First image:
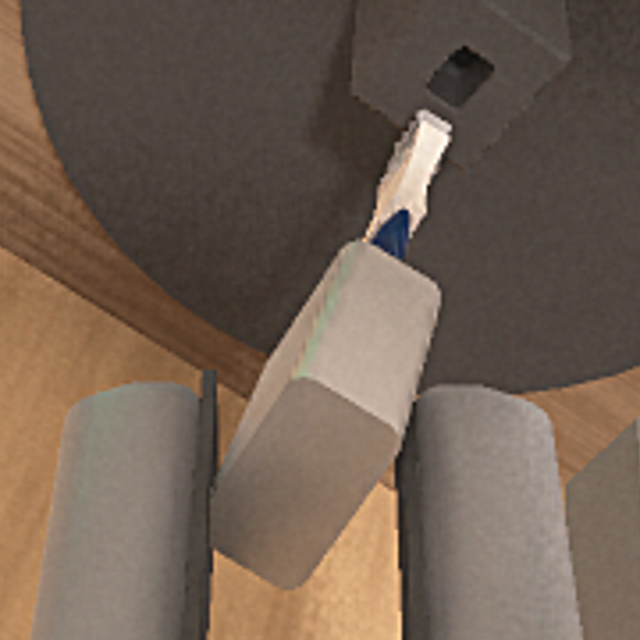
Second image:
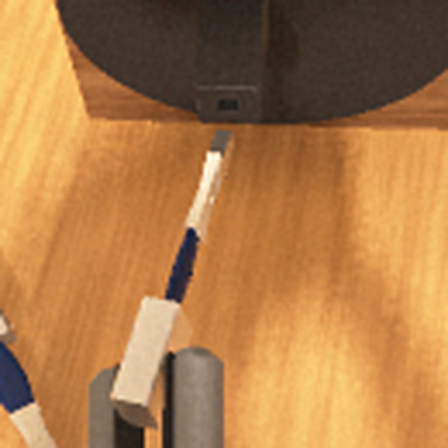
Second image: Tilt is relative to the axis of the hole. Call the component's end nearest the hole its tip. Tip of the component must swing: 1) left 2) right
1
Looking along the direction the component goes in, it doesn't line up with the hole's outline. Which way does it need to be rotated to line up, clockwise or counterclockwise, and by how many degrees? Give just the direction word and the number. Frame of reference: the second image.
clockwise 7.4
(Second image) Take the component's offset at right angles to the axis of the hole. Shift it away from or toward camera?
Toward
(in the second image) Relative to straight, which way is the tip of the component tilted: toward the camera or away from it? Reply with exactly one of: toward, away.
away
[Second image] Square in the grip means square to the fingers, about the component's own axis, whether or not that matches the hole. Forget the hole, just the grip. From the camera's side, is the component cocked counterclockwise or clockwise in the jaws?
clockwise
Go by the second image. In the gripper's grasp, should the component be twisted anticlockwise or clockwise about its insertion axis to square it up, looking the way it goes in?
Anticlockwise
